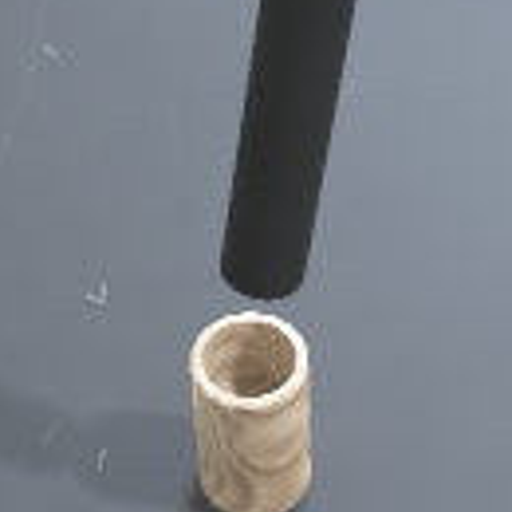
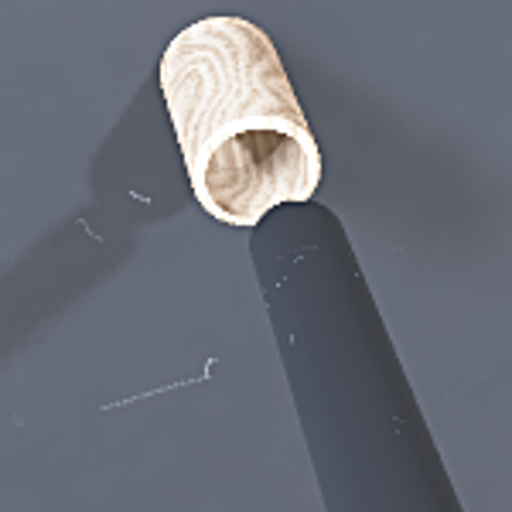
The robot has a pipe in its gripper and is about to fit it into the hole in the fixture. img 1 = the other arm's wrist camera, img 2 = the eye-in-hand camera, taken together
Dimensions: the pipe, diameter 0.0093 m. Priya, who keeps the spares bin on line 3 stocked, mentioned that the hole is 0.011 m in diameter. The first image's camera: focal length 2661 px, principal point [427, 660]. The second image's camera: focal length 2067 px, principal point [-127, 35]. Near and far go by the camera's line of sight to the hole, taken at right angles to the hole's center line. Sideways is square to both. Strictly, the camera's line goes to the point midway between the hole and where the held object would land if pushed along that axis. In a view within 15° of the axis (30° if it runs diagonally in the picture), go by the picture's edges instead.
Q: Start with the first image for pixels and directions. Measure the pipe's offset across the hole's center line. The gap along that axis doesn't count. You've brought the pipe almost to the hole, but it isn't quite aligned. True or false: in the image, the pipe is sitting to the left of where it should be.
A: False
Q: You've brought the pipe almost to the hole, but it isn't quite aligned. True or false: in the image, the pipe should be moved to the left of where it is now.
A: True
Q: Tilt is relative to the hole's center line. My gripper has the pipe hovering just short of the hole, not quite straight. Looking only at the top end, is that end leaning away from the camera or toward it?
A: Away from the camera.
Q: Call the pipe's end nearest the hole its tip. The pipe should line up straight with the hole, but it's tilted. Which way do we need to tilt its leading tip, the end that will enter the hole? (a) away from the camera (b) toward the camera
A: a
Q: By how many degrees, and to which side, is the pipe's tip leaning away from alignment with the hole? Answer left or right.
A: 9 degrees, left
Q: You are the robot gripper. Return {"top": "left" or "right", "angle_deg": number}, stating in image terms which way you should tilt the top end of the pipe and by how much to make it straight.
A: {"top": "left", "angle_deg": 9}
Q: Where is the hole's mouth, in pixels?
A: [249, 358]
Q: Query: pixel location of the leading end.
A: [262, 269]
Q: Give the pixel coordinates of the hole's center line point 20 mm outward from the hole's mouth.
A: [243, 248]
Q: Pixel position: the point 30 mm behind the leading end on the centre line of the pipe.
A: [299, 53]
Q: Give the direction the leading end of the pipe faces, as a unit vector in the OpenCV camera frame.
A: [-0.17, 0.61, 0.78]
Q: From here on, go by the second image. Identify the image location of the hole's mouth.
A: [256, 173]
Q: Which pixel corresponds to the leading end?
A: [297, 243]
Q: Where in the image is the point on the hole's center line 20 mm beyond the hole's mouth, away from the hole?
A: [296, 280]
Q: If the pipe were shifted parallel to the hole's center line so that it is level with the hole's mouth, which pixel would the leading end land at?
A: [265, 158]
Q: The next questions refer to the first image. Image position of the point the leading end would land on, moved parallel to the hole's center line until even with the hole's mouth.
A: [266, 359]
